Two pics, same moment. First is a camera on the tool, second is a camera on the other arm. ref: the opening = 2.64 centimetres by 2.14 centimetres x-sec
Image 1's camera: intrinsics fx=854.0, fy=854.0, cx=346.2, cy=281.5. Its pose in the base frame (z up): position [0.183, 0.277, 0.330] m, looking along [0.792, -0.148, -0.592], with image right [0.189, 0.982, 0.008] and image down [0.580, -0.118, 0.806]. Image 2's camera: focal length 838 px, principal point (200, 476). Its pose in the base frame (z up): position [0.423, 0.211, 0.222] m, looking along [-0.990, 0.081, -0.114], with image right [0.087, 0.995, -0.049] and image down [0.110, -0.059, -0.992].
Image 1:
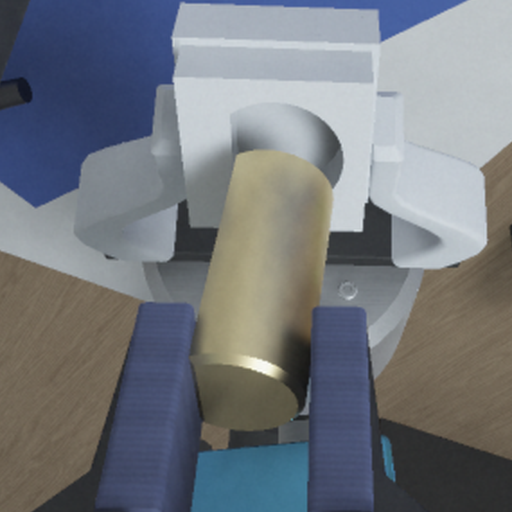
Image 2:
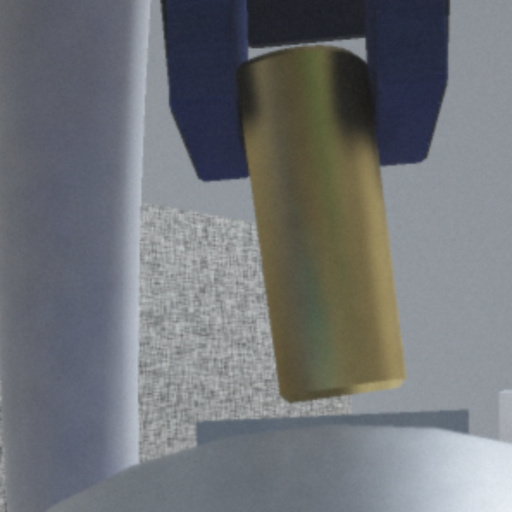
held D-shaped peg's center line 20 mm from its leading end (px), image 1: (258, 270)
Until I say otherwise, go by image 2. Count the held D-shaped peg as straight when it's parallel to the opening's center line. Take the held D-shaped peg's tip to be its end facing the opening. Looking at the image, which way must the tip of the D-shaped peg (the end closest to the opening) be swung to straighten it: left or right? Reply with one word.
left
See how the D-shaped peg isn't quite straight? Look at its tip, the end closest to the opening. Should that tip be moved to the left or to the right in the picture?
Left
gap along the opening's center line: 4.0 mm
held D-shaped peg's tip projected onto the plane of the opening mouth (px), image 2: (329, 424)
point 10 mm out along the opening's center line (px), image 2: (327, 361)
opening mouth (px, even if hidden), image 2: (329, 426)
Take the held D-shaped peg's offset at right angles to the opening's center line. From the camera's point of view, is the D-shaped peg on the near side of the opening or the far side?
The near side.
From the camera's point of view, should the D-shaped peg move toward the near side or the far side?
Toward the far side.
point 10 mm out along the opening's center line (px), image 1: (272, 193)
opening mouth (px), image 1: (275, 160)
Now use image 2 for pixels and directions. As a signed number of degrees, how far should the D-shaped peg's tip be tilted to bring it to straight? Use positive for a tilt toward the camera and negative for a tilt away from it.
+7°
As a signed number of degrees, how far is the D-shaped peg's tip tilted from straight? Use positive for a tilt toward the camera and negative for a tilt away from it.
-7°
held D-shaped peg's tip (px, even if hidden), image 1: (274, 189)
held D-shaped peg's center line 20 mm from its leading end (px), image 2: (310, 262)
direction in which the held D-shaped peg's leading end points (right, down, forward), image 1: [0.09, -0.79, 0.61]
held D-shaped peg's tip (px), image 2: (328, 397)
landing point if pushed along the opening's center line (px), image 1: (275, 176)
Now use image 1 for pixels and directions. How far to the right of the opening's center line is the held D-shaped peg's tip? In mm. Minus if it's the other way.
0.3
